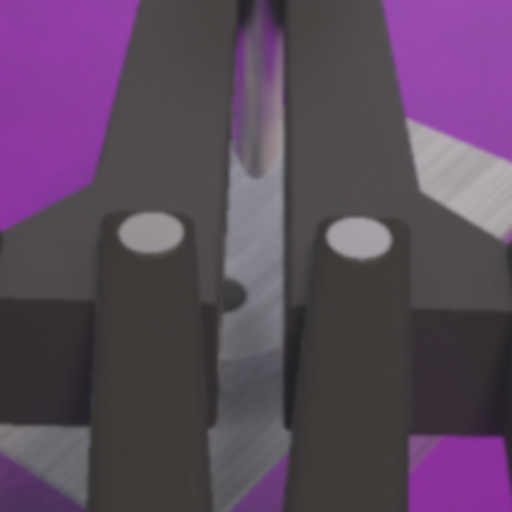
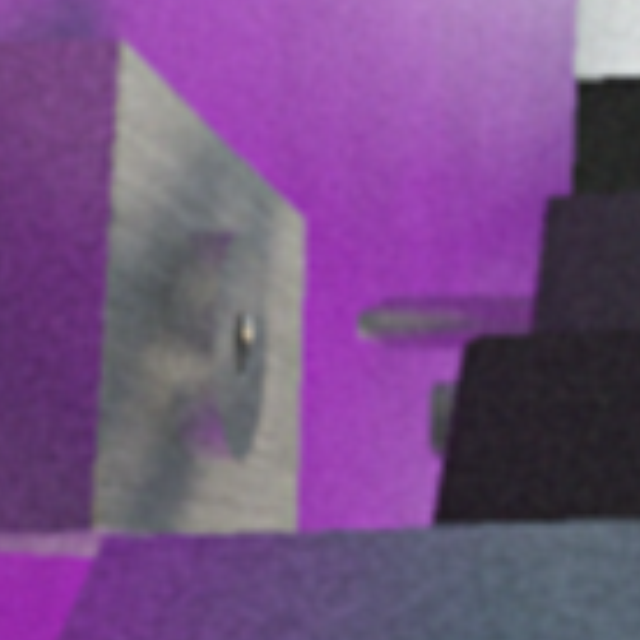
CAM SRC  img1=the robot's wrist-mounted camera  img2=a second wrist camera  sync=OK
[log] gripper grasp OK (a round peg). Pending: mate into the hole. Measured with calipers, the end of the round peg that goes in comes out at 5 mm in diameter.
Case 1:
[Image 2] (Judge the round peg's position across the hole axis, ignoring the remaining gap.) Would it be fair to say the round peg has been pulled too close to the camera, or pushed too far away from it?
pushed
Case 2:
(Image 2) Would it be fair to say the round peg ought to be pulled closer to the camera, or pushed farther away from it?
pulled
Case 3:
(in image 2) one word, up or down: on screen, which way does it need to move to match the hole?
down
